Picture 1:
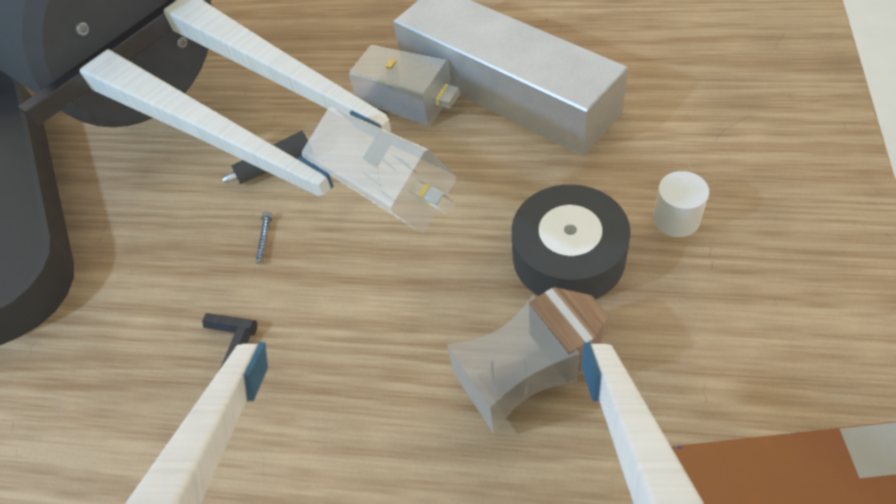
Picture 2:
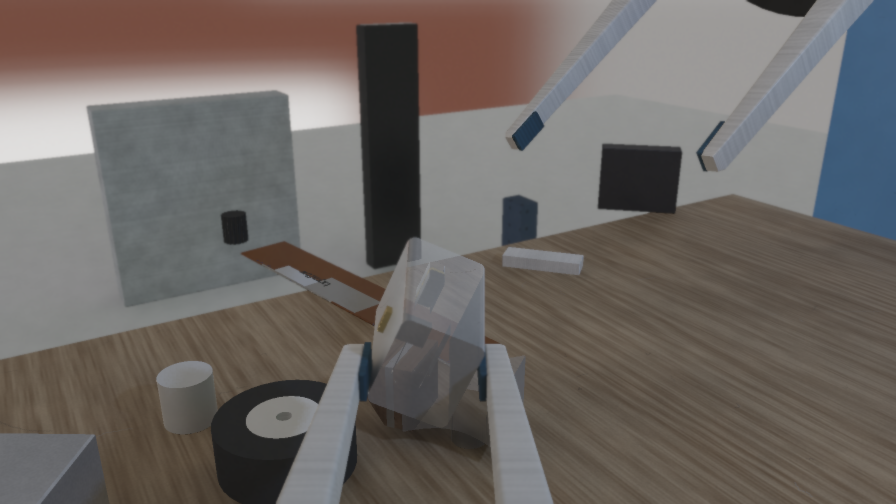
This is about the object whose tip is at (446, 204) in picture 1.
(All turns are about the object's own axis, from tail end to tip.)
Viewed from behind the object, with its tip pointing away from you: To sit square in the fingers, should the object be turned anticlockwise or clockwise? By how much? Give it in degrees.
anticlockwise, 24°
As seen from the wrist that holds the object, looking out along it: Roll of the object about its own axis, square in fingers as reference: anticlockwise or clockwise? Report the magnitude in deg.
clockwise, 24°
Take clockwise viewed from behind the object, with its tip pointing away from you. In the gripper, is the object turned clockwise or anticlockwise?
clockwise
